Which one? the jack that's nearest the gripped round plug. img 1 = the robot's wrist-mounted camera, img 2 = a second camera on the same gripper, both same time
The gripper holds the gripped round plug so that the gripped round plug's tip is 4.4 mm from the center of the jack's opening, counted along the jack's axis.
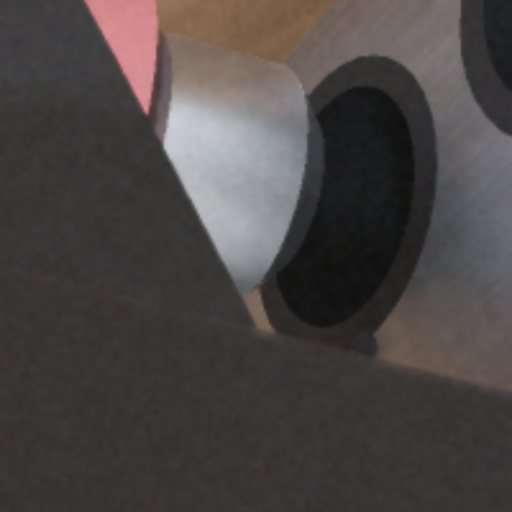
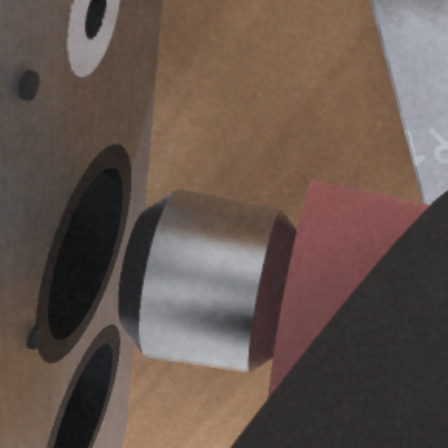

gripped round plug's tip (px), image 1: (283, 191)
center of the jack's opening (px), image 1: (338, 204)
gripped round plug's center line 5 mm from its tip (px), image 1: (214, 172)
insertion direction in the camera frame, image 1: [0.92, 0.27, 0.27]
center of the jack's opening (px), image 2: (87, 253)
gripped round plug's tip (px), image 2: (137, 268)
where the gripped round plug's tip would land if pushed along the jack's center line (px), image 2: (86, 254)
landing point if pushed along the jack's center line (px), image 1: (339, 207)

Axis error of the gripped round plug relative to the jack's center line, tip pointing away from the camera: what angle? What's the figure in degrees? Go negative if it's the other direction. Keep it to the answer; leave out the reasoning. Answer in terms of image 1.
-6

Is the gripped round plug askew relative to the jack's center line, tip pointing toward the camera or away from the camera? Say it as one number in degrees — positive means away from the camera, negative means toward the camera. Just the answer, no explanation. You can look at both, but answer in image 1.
-6
